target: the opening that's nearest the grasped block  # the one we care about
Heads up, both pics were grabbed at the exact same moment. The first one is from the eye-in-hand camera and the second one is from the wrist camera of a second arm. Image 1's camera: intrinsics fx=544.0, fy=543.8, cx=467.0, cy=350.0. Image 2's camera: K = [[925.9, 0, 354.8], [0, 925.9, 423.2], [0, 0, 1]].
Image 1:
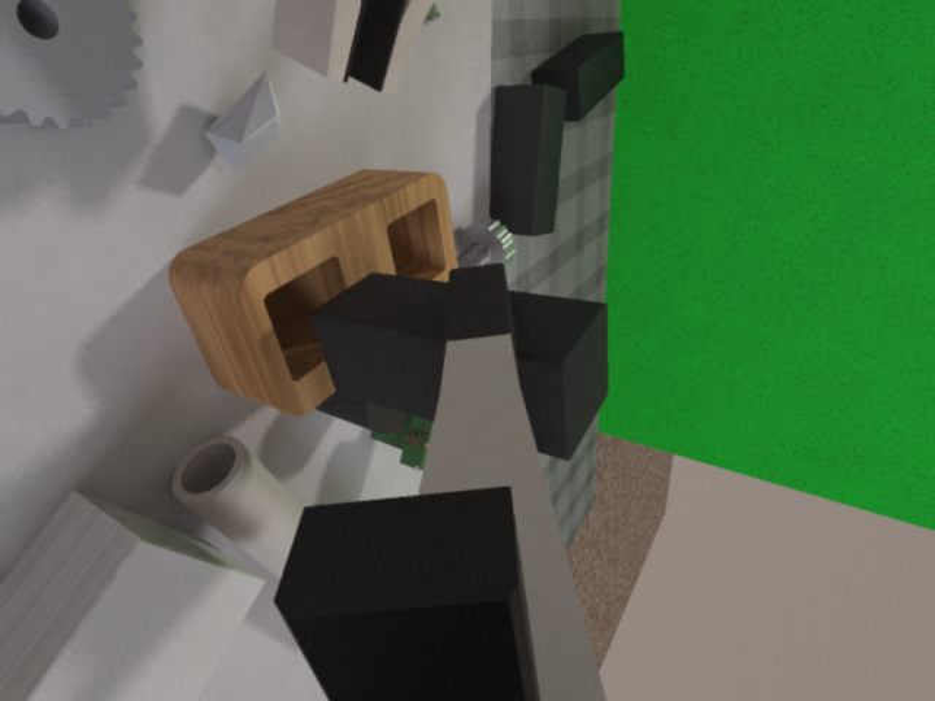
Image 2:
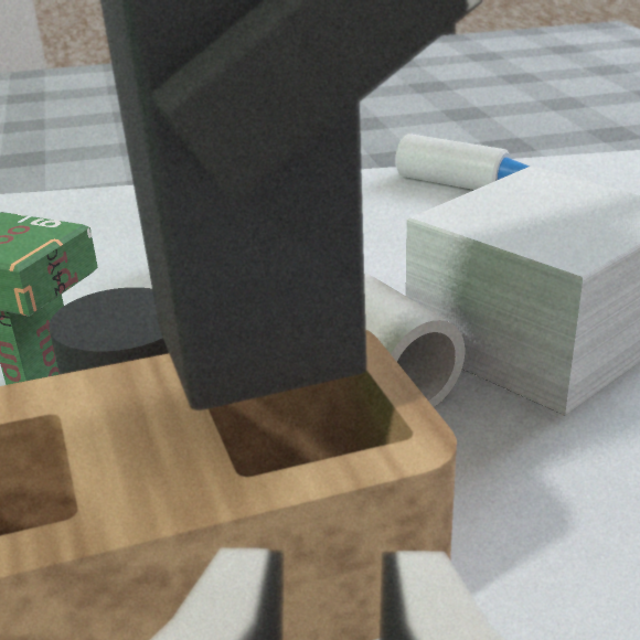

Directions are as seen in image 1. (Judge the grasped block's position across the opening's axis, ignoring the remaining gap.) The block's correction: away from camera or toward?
Toward the camera.
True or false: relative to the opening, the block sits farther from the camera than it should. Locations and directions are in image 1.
True
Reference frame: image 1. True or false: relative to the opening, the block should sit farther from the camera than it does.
False
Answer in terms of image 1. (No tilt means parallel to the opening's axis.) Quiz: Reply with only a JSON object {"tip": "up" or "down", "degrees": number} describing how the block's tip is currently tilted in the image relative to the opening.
{"tip": "down", "degrees": 2}
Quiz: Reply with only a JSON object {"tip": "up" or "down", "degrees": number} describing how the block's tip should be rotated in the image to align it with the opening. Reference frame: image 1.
{"tip": "up", "degrees": 2}
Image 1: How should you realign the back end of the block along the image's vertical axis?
Tilt it down
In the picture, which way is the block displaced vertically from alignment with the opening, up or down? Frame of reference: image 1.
Down
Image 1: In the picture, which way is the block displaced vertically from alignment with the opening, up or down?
Down
